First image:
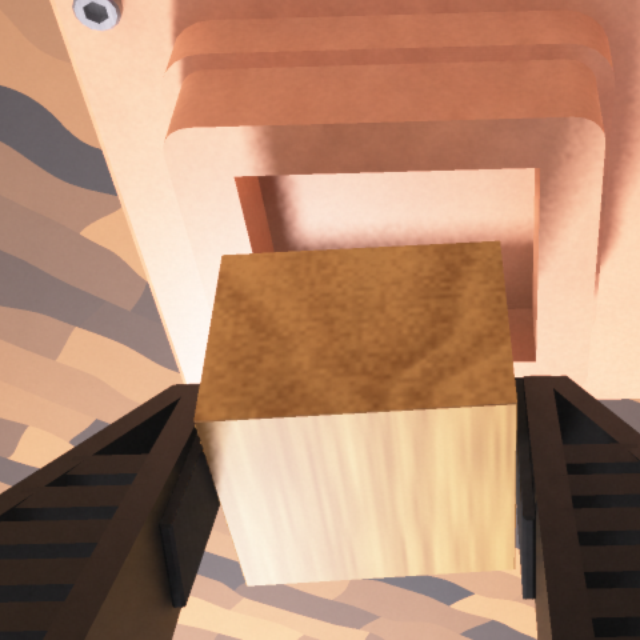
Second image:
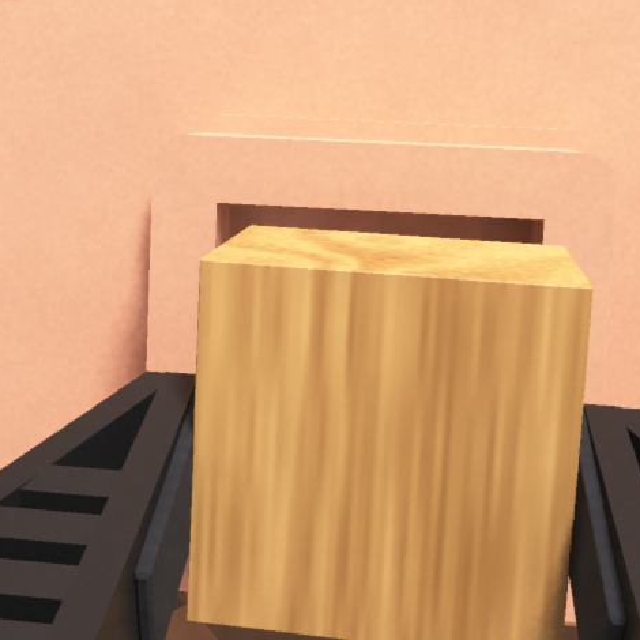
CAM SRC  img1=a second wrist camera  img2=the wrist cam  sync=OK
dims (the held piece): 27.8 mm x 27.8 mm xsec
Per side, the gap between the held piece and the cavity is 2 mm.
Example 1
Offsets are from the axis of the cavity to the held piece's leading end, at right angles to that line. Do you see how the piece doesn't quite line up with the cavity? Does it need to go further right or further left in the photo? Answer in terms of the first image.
It needs to go further right.

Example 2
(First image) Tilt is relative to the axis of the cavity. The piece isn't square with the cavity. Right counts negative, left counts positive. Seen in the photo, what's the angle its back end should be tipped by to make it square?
2°

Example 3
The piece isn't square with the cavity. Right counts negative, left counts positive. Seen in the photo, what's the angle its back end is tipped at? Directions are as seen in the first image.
-2°

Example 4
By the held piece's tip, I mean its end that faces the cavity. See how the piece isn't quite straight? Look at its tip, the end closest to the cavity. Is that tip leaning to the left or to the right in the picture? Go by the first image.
Left

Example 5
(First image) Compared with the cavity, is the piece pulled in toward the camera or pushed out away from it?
Pushed out

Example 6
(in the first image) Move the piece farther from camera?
No

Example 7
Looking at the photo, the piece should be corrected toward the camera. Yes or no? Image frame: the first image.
Yes

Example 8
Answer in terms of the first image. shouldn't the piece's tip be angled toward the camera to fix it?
yes

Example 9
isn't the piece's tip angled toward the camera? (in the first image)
no
